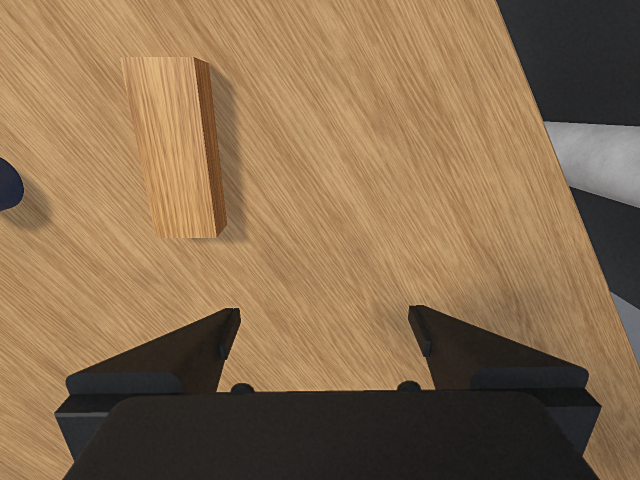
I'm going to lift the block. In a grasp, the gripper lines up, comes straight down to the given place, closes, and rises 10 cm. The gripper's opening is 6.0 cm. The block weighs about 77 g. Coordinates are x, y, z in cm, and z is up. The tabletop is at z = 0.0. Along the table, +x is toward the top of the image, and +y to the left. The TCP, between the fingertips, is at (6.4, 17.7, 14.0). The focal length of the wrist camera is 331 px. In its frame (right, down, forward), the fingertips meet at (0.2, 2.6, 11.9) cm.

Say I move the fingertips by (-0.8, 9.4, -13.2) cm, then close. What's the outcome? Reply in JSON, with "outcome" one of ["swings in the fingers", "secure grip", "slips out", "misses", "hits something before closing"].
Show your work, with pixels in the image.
Open fingertips: (155, 220) and (236, 219)
Their height above the table: 0.9 cm
Way in: clear.
The fingers overlap it by 1.9 cm from their tips.
Width at the pads: 4.1 cm
Once gripped, the pads press on it head-on.
Weight: about 77 g
Center of mass: (181, 153), 4.8 cm horizontally from the middle of where it's gripped
The pads can hold that.
Answer: {"outcome": "secure grip"}

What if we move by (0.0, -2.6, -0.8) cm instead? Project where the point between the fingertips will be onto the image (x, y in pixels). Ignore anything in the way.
(392, 301)

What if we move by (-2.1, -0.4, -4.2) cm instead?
(331, 301)
